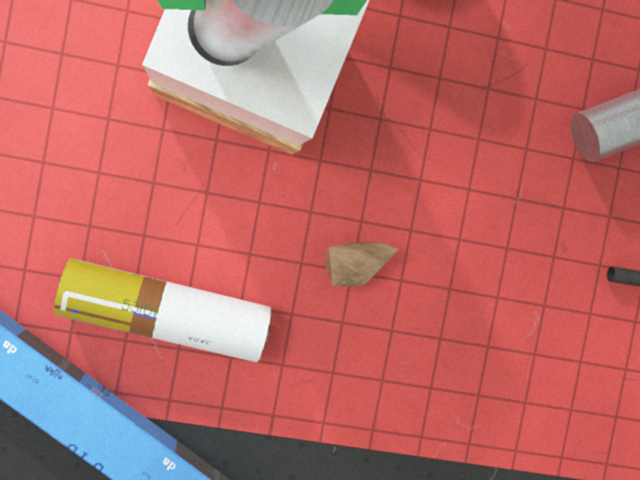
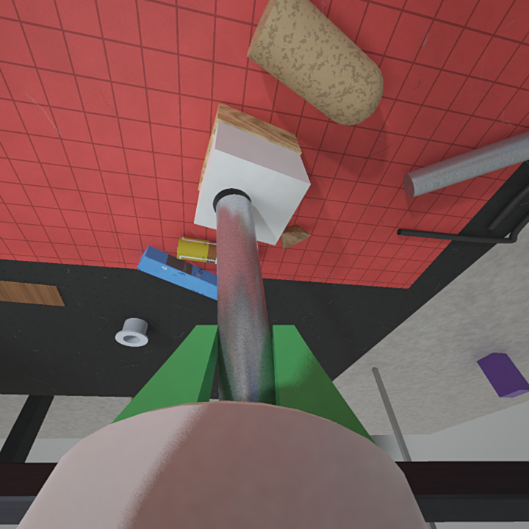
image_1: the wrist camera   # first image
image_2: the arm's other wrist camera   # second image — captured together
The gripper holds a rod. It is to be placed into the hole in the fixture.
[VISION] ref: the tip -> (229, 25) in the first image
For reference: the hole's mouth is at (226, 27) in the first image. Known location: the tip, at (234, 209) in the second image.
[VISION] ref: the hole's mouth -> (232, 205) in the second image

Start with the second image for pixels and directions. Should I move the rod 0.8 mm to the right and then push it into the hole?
No. That move goes the wrong way. Swing the rod's tail end 4° to the left and 6° nearer to the camera, pivoting on its tip. Shift the rod 0.8 mm to the left. Then guide it straight in.
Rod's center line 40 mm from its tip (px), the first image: (244, 6)
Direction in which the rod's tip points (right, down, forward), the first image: [-0.19, -0.17, 0.97]
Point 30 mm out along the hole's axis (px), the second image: (231, 246)
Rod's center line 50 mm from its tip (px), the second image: (241, 298)
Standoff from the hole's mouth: 3.1 mm
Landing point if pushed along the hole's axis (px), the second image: (234, 205)
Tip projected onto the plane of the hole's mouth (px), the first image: (229, 27)
